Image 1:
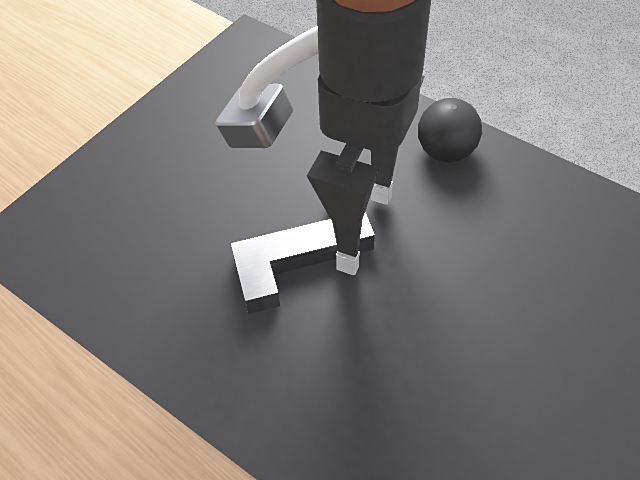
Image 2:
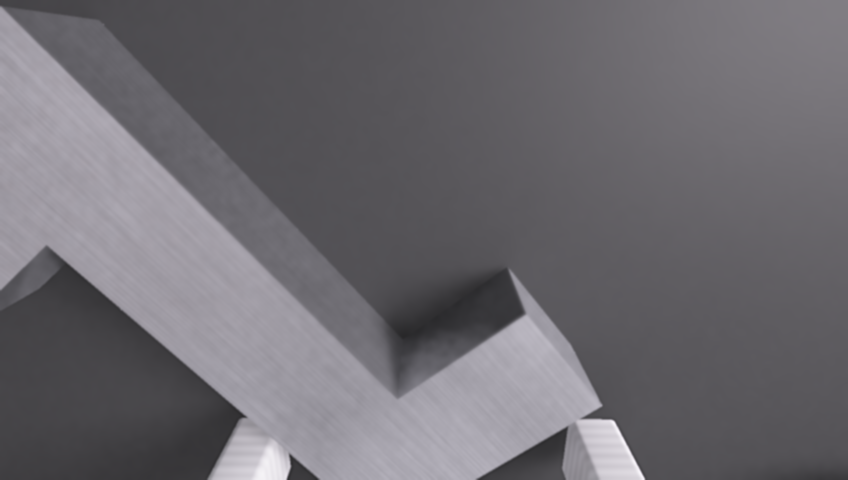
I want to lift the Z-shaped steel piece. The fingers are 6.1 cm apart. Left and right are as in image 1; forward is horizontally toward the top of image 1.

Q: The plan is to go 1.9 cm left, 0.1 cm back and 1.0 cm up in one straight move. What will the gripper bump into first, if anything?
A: The Z-shaped steel piece
